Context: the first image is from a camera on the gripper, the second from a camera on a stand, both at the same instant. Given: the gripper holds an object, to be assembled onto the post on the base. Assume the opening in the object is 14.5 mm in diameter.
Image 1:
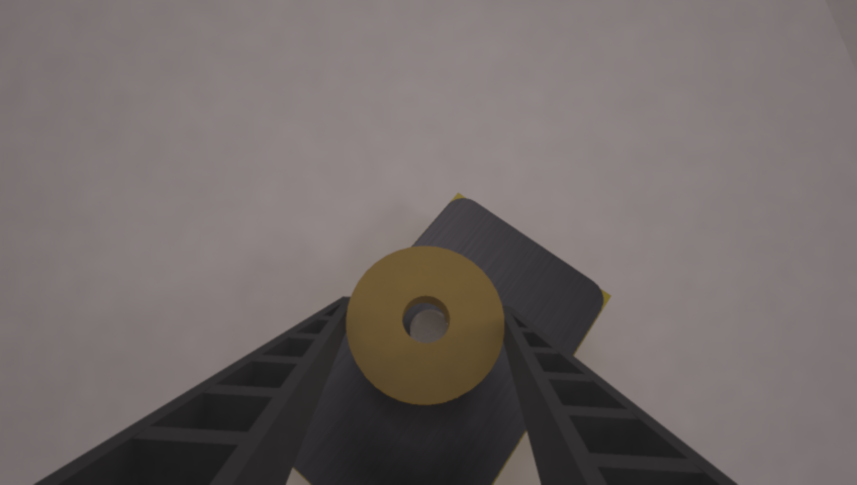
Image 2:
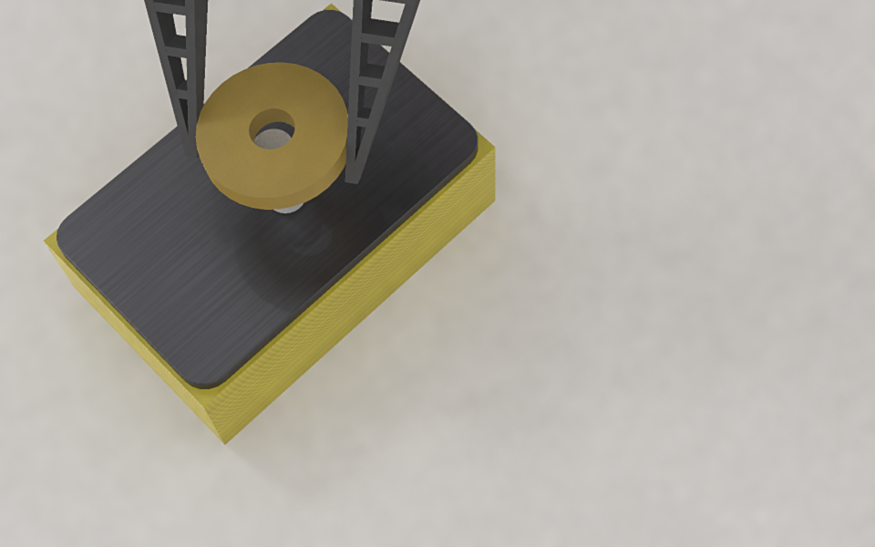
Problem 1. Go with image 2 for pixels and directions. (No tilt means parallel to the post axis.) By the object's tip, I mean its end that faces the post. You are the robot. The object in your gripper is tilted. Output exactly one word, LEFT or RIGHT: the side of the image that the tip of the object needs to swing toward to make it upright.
LEFT
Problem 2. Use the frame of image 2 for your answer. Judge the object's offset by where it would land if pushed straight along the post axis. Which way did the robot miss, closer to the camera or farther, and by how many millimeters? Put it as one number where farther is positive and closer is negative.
-1.1 mm
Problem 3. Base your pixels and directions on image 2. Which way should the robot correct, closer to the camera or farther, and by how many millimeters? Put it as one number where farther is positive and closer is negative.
+1.1 mm
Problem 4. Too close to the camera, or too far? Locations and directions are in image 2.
Too close.
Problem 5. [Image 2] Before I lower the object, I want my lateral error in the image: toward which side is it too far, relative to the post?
The right.
